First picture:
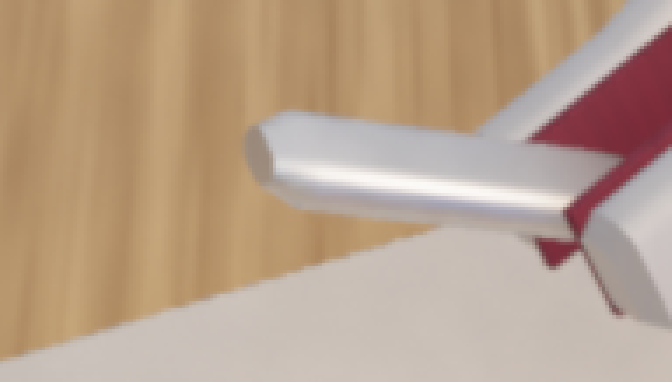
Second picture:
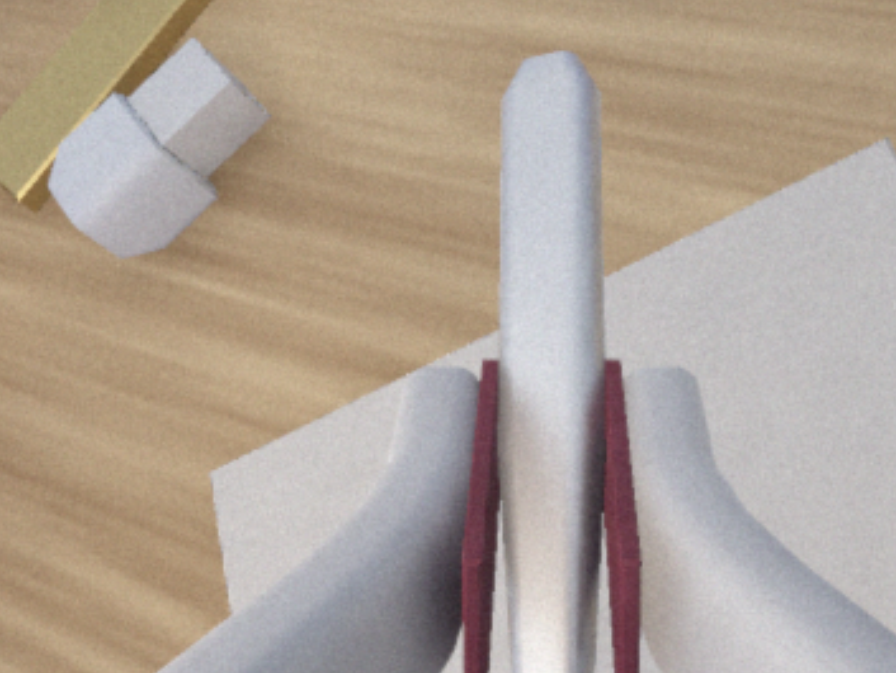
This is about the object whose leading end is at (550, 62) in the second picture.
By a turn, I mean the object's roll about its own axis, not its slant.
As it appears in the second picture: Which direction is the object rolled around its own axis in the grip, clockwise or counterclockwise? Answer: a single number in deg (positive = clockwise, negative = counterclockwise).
-24
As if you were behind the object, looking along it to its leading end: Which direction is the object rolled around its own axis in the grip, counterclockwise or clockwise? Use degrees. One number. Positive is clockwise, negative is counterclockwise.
-24
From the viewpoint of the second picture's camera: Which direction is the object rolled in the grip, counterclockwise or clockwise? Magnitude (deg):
24° counterclockwise
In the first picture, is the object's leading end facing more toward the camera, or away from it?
Toward
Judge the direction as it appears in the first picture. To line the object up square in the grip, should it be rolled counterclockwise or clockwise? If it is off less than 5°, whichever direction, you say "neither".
Counterclockwise
